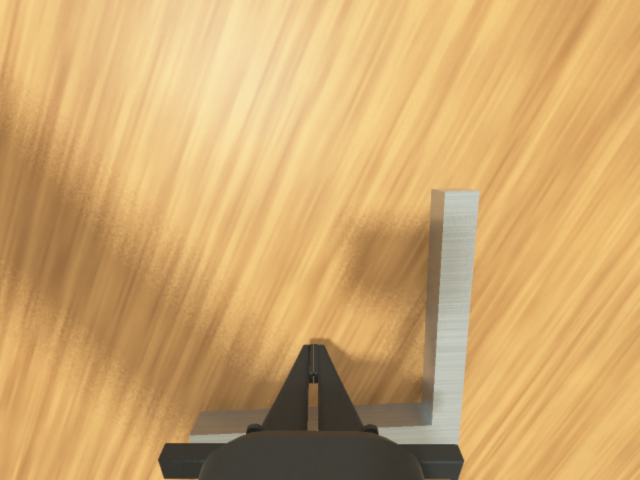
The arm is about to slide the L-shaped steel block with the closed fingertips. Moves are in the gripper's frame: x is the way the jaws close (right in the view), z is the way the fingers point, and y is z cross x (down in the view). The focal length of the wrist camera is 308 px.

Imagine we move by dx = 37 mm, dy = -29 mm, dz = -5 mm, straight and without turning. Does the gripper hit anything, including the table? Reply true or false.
false

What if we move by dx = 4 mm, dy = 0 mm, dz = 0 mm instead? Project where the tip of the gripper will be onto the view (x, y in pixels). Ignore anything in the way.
(322, 348)
